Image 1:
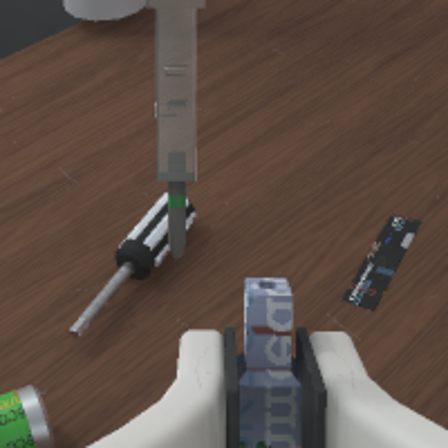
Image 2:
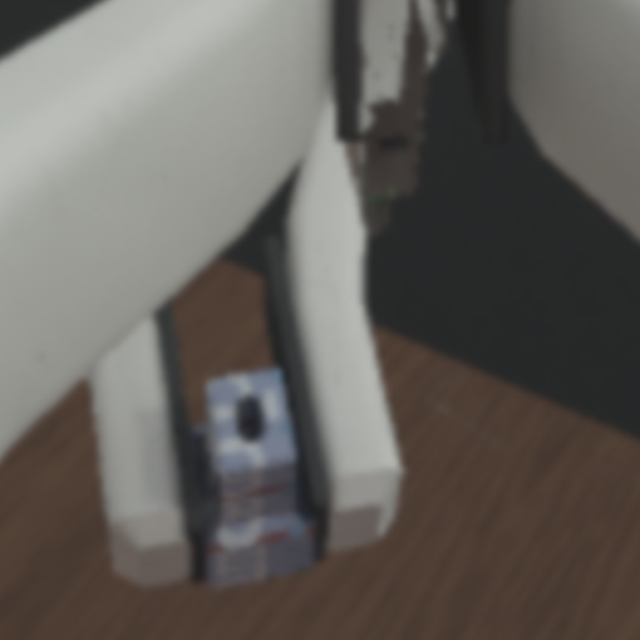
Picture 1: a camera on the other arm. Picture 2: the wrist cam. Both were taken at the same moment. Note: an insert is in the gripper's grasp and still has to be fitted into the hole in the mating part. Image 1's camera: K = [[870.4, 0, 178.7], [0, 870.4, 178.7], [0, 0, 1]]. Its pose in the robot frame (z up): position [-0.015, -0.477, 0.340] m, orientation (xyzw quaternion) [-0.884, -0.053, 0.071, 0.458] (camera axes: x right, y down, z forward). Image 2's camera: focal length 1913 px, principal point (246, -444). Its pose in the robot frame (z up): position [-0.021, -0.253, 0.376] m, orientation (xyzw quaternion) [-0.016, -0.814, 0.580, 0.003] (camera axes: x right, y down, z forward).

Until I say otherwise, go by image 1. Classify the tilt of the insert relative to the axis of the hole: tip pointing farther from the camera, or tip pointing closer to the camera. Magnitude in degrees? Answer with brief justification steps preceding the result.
If it were straight, the insert would be seen about 75° from end-on
It's seen about 74° from end-on
Its back end leans 75 - 74 = 1° closer to the camera, so its tip points farther from the camera
So: Farther, 1 degree

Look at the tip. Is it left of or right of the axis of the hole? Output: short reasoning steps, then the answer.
Tip at (176, 256), hole at (267, 284)
Gap along the axis ≈ 7.4 mm
Pushed straight in, it lands at (177, 310)
Its miss has a component of 90.4 px left
Scale that way ≈ 7.2 px/mm
Offset = 90.4 / 7.2 = 12.6 mm
So: Left

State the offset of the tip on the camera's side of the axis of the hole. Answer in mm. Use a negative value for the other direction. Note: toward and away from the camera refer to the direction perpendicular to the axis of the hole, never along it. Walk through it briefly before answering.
Image 1: tip at (176, 256), hole at (267, 284)
Image 2: tip at (372, 224), hole at (250, 418)
Let g be the gap along the axis, d the offset away from image 1's camera, and s the offset to the right in image 1
s ≈ -12.6 mm
In image 1 it looks 3.4 mm out along the axis: 0.96 g + 0.29 d + 0.02 s = 3.4
In image 2 it looks 15.4 mm out along the axis: 0.37 g - 0.92 d - 0.15 s = 15.4
Solving: g = 7.3 mm, d = -11.7 mm
So: +11.7

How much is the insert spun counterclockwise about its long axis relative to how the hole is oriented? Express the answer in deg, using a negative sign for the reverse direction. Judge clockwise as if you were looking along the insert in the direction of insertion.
0
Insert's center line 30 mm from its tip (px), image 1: (176, 24)
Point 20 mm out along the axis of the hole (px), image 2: (250, 313)
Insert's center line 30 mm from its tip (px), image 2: (387, 30)
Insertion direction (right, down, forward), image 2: [0.00, 0.72, 0.69]
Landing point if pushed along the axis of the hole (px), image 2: (368, 263)

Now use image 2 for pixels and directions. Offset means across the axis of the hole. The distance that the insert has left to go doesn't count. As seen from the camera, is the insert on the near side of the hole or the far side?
far

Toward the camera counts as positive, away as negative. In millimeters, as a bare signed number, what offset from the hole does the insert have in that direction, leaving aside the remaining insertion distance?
-14.4
